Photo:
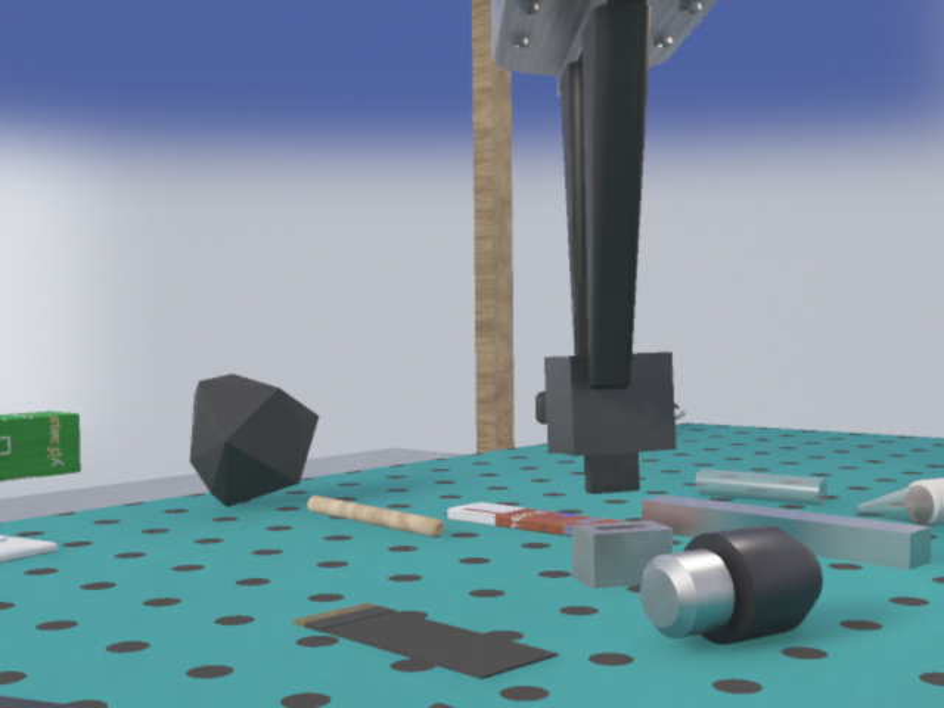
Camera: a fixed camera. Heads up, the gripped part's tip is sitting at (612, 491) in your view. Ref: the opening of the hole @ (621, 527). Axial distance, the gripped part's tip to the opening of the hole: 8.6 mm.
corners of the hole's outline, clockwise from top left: (593, 527), (642, 523), (650, 527), (600, 530)
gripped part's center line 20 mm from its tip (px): (609, 408)
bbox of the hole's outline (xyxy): [593, 523, 650, 530]
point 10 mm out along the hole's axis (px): (621, 485)
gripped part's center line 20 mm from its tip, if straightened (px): (612, 408)
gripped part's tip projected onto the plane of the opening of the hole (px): (612, 527)
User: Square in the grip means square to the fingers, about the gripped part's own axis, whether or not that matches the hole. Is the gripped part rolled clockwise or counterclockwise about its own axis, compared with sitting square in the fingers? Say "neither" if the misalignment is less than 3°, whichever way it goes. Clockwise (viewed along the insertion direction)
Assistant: counterclockwise
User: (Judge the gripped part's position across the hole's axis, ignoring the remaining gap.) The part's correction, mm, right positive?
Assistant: 2.1 mm
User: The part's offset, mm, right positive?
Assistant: -2.1 mm
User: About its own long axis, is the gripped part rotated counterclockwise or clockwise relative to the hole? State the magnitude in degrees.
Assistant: clockwise, 2°
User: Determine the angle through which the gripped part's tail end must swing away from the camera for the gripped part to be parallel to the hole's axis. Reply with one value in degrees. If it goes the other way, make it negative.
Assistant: -2
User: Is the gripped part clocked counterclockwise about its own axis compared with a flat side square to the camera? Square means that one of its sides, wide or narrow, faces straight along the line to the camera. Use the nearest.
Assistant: yes
